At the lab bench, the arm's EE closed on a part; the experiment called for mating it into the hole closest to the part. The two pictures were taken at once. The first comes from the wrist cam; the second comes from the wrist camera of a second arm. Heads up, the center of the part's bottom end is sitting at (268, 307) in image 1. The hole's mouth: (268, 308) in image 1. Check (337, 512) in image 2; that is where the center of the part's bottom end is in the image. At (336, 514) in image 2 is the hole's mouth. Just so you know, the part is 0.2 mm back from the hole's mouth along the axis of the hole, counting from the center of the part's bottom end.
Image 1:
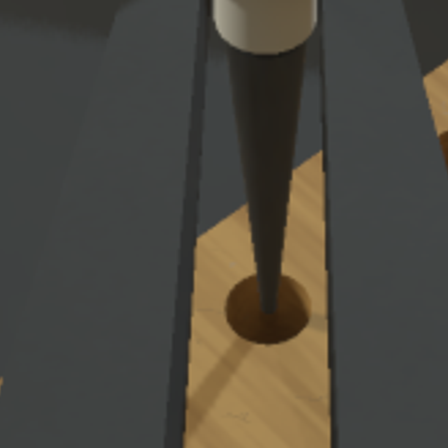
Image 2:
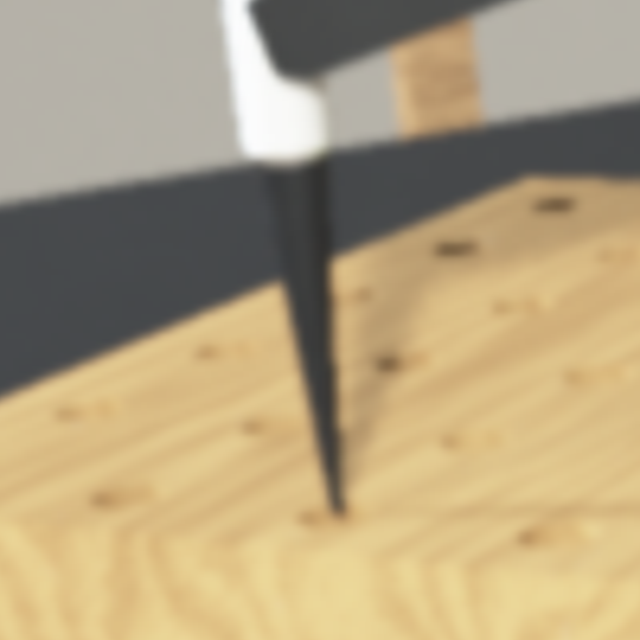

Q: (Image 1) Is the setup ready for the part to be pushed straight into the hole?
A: Yes. It's lined up and straight, so push it straight in.
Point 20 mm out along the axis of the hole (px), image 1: (266, 131)
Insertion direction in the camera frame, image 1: [0.00, 0.81, 0.59]
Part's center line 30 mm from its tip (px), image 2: (291, 163)
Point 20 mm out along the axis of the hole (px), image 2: (306, 285)
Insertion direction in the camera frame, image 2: [0.07, 0.94, 0.33]
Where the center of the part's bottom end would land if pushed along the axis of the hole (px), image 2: (337, 514)
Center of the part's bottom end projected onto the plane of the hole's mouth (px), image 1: (268, 309)
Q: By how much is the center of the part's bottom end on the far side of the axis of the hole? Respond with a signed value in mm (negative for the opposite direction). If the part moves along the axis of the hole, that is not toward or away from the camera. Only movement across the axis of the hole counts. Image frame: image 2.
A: 0.1
